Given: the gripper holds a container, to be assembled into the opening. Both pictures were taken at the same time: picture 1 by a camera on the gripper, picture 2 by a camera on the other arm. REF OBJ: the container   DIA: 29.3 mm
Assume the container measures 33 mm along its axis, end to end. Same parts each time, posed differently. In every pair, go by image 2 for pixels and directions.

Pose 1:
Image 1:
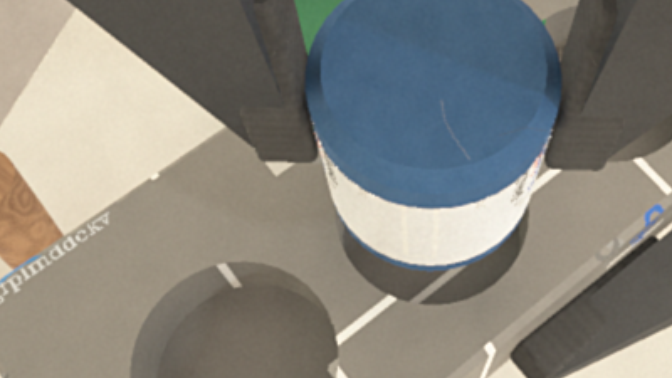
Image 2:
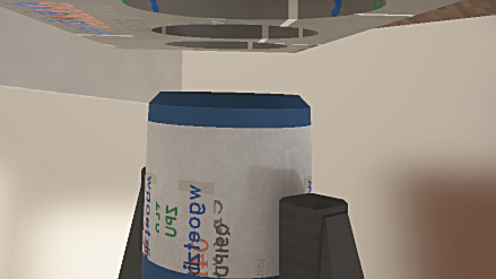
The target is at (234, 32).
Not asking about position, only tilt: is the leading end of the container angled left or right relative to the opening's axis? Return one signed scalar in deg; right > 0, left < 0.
0
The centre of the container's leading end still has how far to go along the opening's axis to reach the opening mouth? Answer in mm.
11 mm

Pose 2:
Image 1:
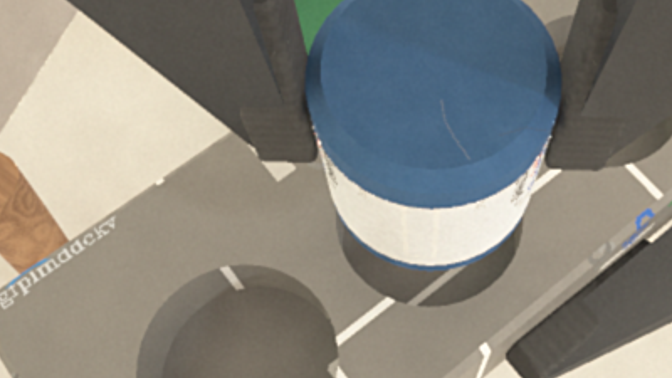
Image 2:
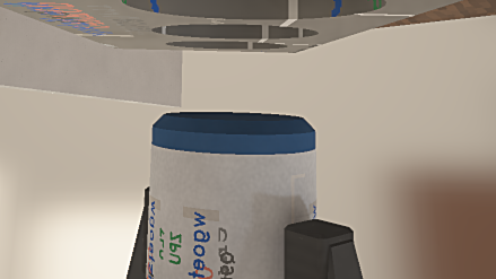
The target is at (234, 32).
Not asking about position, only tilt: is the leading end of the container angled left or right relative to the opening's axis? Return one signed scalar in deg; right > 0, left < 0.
0
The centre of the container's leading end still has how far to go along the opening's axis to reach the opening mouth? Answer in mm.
15 mm

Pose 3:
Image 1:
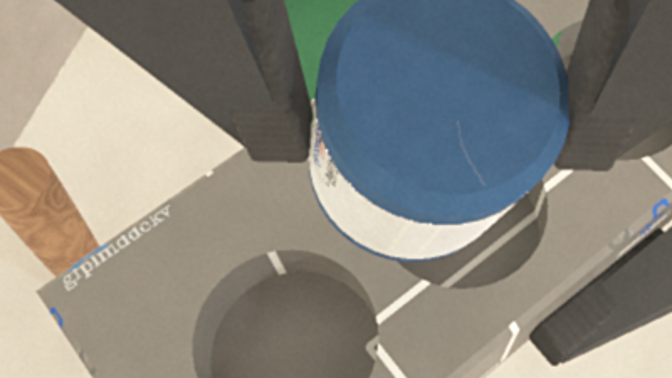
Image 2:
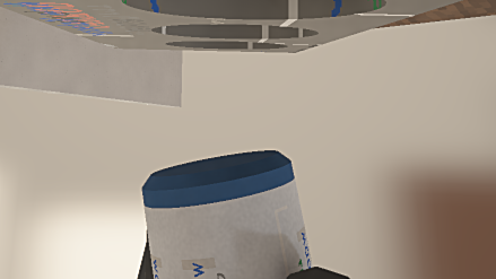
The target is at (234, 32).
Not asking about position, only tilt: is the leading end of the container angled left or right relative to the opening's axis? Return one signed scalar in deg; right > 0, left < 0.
-11
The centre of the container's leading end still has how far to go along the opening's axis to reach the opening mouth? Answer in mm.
25 mm

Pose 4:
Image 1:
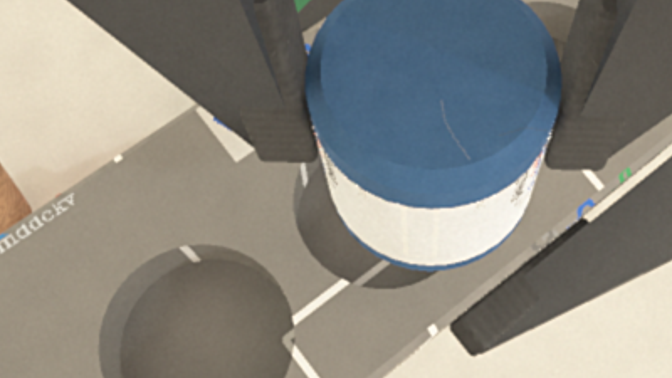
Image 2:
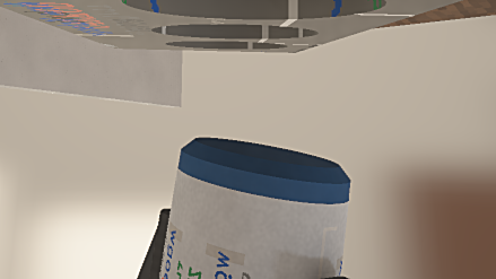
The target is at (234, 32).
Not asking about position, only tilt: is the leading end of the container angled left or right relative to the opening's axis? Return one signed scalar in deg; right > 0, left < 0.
8
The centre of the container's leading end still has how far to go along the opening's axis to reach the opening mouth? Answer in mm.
21 mm

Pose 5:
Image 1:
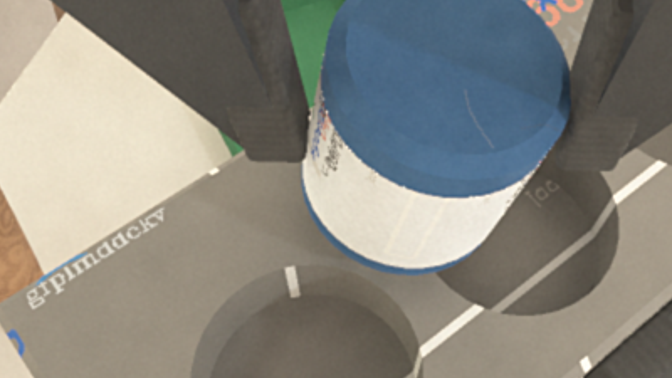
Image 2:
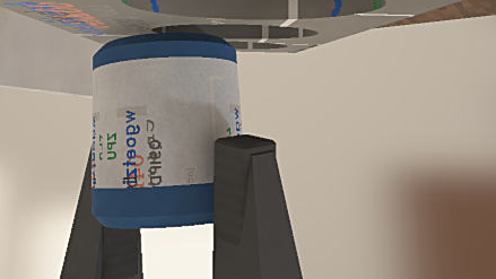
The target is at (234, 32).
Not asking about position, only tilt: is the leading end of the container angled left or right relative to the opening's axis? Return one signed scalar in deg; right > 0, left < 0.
-4
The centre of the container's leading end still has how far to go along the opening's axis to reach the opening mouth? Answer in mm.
2 mm

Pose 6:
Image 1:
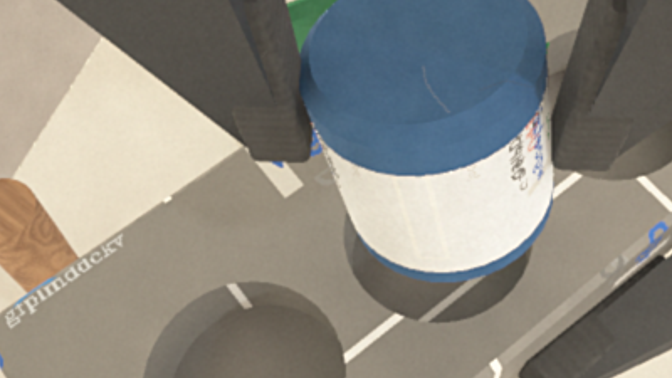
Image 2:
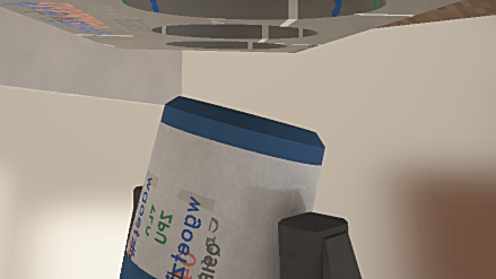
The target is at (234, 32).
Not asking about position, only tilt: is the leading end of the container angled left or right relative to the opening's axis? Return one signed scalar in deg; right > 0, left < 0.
13
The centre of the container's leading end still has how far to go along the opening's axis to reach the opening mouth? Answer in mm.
15 mm
